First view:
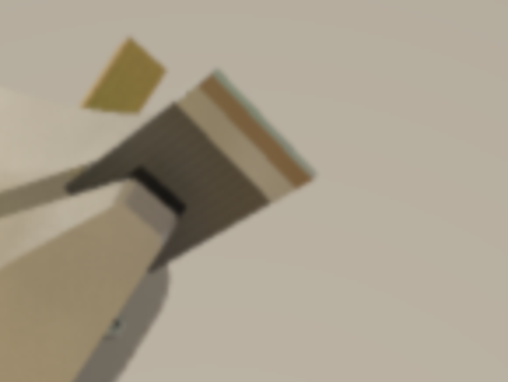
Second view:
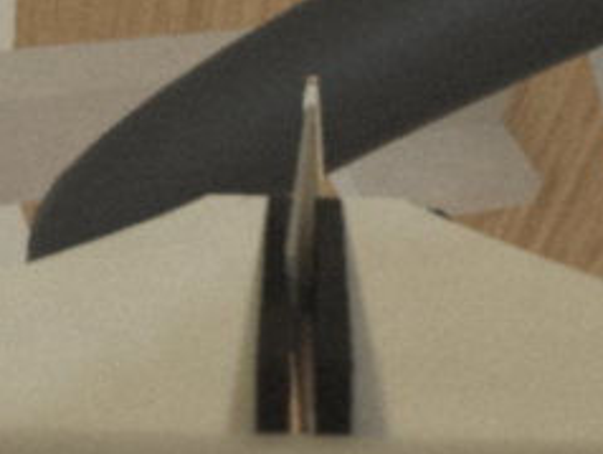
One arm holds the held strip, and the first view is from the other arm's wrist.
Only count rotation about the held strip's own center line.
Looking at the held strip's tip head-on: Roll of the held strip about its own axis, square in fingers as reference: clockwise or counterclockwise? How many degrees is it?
4.8° clockwise

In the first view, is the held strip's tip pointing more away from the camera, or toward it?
Toward
